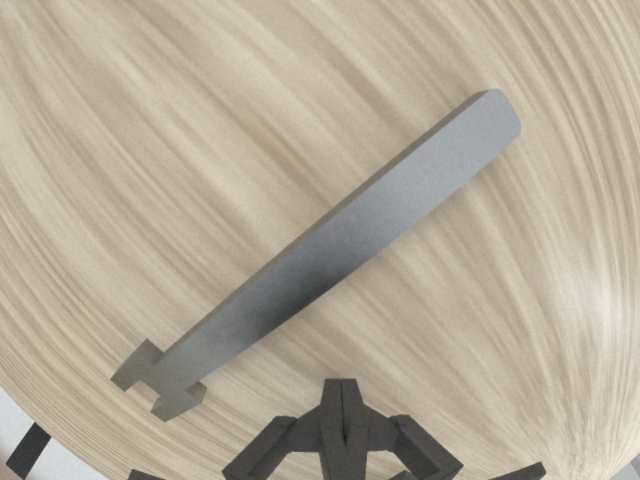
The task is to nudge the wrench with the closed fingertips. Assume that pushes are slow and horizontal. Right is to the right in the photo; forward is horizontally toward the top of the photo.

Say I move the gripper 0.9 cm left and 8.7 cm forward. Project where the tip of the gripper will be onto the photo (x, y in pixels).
[317, 173]

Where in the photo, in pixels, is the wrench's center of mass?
[247, 314]

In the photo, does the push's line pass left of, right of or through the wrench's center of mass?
Right of it

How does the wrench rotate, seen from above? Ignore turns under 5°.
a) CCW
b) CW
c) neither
a
